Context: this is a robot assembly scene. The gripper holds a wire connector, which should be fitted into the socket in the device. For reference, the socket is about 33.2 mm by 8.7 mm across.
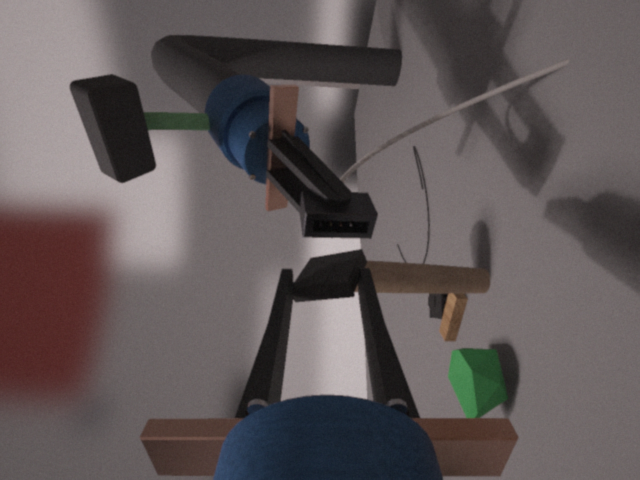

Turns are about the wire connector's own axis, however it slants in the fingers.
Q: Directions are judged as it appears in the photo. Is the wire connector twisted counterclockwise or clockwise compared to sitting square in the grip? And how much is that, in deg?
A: Counterclockwise, 24 degrees

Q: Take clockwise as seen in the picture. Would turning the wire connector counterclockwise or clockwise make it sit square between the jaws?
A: Clockwise
